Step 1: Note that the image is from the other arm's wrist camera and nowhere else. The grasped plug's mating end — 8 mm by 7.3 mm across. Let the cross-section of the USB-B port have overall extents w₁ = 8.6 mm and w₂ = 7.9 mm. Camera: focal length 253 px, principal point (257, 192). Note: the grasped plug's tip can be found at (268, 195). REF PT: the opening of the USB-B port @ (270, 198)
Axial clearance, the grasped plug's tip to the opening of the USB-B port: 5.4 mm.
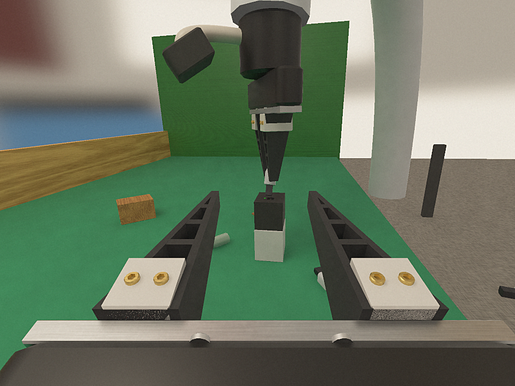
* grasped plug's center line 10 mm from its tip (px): (269, 186)
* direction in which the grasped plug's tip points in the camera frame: [-0.10, 0.99, -0.06]
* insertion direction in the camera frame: [0.02, 0.96, 0.29]
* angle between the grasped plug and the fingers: 21 degrees
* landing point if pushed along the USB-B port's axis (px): (268, 199)

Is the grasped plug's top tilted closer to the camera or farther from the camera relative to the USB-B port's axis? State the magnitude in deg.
Hard to tell from this view: probably between 8 degrees farther and 44 degrees farther. A closer look or another angle would help.

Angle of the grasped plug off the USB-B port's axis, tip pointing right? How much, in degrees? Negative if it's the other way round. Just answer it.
-6

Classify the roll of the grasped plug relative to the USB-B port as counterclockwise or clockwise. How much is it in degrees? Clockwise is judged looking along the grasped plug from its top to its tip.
Can't tell exactly from this view: somewhere between 29 degrees clockwise and 37 degrees counterclockwise. A closer look or another angle would help.

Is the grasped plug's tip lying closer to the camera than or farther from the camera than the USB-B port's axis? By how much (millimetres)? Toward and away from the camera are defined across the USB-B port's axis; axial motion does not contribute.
Unclear from this view: probably between 16.0 mm closer and 0.0 mm. I'd look again from closer, or from another side.
